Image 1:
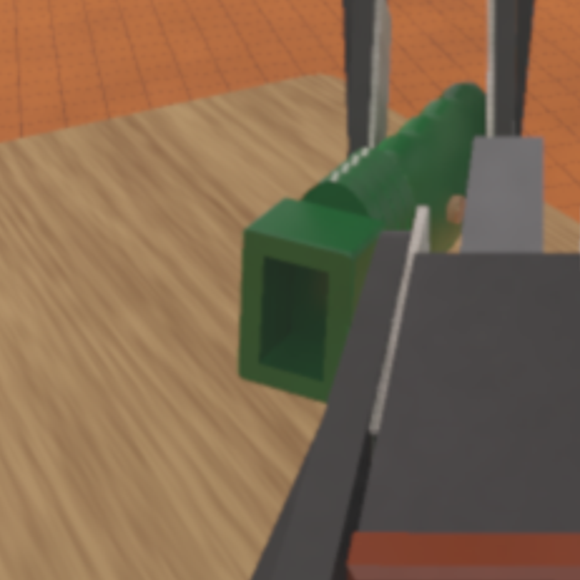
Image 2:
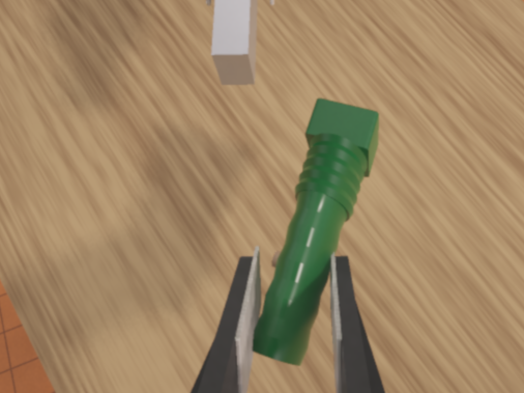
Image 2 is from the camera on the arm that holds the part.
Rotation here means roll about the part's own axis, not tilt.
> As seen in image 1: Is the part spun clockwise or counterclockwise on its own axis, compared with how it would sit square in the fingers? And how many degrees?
5.7° clockwise
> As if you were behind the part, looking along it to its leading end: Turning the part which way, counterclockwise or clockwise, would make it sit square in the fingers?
clockwise
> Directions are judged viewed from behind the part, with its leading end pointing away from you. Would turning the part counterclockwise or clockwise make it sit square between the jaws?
clockwise
